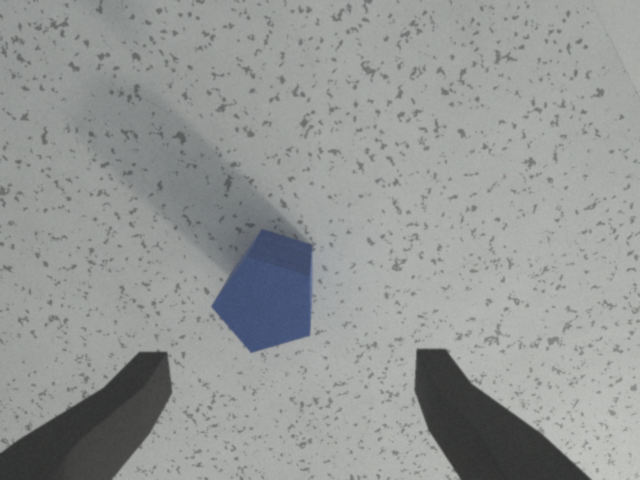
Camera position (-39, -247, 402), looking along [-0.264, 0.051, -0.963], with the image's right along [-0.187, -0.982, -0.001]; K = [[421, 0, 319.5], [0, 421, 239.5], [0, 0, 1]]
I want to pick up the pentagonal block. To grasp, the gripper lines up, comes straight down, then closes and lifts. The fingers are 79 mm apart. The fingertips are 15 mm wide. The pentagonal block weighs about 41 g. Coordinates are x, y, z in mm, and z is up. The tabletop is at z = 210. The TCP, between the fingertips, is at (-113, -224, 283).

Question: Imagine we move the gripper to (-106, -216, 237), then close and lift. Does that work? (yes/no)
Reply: yes

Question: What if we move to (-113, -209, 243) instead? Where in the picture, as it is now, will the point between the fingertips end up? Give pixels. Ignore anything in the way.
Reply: (263, 323)

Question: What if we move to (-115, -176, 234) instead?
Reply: (195, 329)

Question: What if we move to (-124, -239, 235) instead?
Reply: (338, 324)

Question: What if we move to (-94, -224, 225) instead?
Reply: (292, 259)

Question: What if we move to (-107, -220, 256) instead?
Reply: (284, 319)

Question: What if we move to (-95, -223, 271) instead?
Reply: (281, 306)
